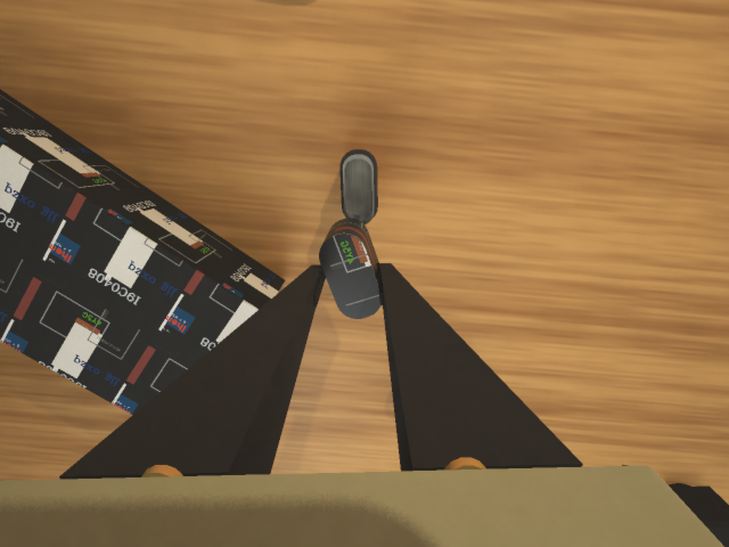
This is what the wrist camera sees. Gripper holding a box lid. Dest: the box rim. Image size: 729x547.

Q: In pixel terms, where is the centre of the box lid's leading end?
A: (355, 255)

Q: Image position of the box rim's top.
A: (358, 190)

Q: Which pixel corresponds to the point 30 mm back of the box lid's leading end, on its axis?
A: (351, 277)

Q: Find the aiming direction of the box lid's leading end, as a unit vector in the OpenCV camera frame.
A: [0.04, -0.34, 0.94]

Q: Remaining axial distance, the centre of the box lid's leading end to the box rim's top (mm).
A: Can't tell exactly from nearly end-on: about 0 to 19 mm. A side view would settle it.

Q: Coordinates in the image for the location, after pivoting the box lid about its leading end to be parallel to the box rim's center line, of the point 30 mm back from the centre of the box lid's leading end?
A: (354, 273)

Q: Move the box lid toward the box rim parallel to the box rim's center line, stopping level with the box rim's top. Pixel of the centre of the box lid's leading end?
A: (355, 254)

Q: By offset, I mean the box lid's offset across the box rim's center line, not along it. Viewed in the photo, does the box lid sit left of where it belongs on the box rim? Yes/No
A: Yes

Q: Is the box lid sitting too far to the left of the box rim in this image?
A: Yes

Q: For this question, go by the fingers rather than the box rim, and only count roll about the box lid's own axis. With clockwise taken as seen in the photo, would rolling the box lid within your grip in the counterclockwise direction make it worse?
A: Yes

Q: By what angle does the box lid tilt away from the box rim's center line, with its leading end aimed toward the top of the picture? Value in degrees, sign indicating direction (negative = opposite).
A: 3

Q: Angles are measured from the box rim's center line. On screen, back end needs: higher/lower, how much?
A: Higher, 3°

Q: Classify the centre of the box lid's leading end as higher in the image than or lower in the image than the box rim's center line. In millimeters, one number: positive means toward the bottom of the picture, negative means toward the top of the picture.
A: 30.0

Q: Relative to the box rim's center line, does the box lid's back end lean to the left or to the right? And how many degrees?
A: left, 2°

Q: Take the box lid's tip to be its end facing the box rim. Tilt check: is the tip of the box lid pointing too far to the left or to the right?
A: right

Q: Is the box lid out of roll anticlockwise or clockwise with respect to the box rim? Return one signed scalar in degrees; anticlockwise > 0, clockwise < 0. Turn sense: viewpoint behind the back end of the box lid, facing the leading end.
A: 18
